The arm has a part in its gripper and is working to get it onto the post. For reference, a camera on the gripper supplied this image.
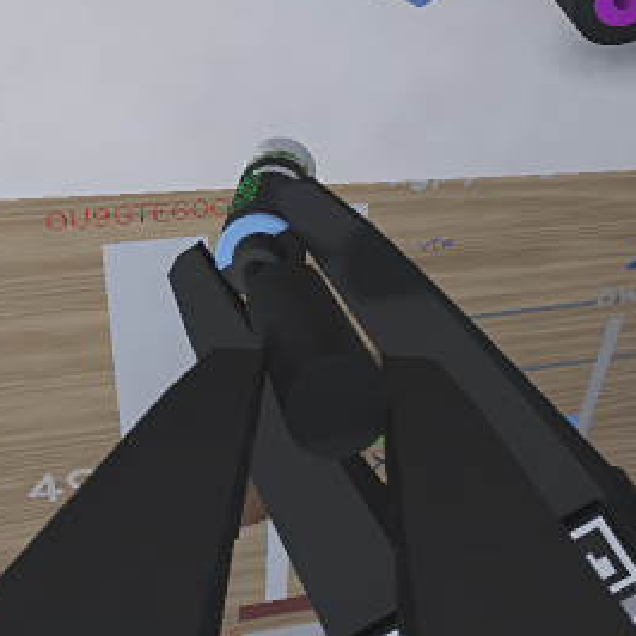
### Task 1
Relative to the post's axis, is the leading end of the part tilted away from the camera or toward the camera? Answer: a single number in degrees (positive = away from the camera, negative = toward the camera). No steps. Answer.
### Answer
+8
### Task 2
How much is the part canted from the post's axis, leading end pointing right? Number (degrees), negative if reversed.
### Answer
-10
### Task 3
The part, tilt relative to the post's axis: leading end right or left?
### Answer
left
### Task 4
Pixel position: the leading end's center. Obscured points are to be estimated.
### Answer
(287,298)
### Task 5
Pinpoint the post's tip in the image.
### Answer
(254,284)
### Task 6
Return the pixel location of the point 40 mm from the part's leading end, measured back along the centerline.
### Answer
(328,384)
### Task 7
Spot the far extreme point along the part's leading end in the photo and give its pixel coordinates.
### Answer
(280,338)
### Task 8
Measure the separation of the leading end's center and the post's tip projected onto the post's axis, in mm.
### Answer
1.8 mm
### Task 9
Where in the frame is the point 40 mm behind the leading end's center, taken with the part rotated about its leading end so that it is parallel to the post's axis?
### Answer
(270,414)
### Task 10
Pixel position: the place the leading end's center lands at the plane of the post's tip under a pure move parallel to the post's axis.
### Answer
(287,294)
